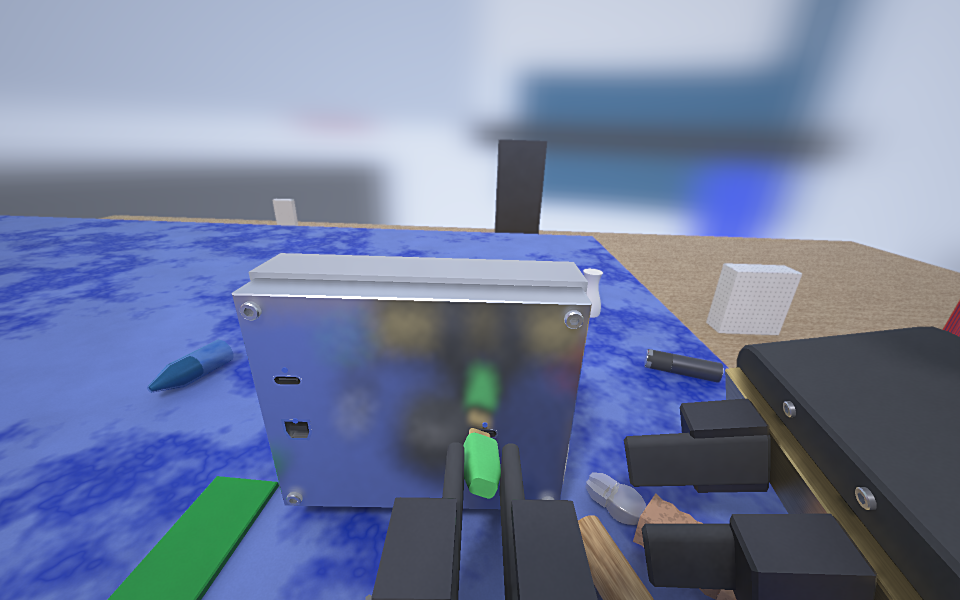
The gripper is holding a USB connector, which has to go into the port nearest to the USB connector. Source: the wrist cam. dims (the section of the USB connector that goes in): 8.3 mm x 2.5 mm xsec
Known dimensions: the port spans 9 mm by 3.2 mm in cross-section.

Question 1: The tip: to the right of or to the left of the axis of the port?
left
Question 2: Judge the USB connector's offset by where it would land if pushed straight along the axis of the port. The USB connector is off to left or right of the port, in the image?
Left
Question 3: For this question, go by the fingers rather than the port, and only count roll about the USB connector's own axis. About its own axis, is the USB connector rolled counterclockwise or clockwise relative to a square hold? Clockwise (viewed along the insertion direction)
clockwise
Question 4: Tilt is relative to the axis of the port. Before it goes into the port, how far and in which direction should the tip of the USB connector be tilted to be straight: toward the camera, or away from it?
10° toward the camera
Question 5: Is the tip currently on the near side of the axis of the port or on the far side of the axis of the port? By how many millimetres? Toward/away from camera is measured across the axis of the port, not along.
near side, 1.7 mm
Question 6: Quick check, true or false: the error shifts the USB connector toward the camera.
True
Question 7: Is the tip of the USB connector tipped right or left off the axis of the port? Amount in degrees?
left, 2 deg
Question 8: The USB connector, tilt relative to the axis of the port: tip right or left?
left
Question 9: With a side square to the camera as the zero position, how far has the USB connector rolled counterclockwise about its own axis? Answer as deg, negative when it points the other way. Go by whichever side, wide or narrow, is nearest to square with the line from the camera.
-26
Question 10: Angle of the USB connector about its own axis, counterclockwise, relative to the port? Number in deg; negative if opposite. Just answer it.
-21
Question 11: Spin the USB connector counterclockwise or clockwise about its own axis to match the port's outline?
counterclockwise
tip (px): (479, 433)
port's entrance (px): (484, 433)
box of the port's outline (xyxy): [472, 430, 496, 437]
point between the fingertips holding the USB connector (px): (482, 466)
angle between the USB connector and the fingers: 11 deg
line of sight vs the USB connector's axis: 32 deg
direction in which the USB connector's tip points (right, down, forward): [-0.05, -0.23, 0.97]
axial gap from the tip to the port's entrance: 1.5 mm
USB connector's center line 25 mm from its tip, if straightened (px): (479, 490)
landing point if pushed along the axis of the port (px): (479, 430)
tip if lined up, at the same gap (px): (484, 436)
